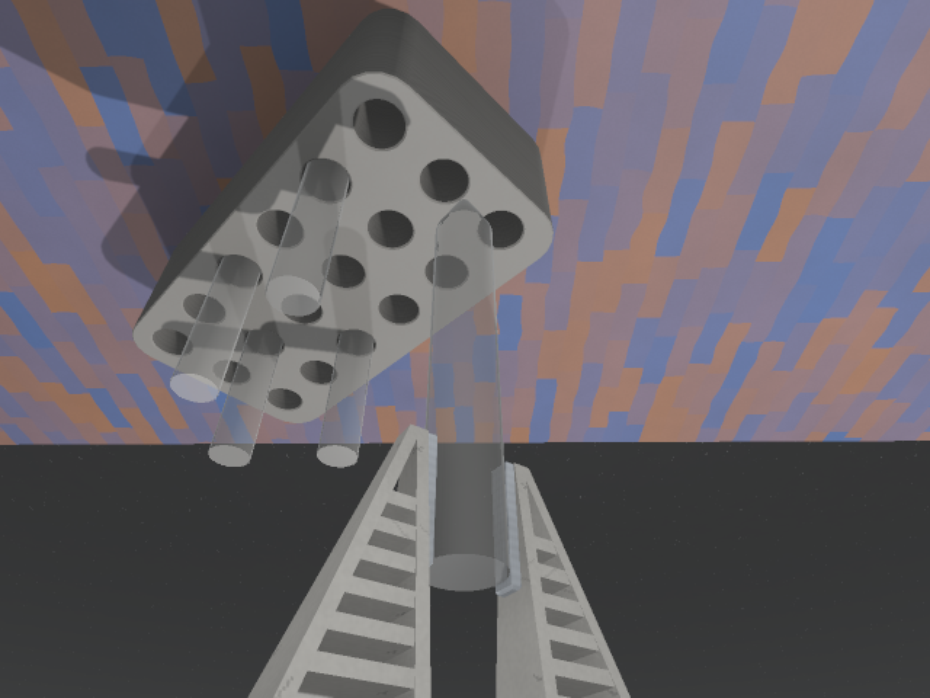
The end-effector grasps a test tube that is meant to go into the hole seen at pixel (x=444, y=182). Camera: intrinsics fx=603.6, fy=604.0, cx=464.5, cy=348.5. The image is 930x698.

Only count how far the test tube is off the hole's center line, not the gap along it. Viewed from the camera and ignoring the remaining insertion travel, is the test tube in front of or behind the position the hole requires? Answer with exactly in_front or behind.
in_front
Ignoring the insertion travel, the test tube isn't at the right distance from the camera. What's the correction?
Move it farther from the camera.
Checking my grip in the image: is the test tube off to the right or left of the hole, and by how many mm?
Right, 5.3 mm
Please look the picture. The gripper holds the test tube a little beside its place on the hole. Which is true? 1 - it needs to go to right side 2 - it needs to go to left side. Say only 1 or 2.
2
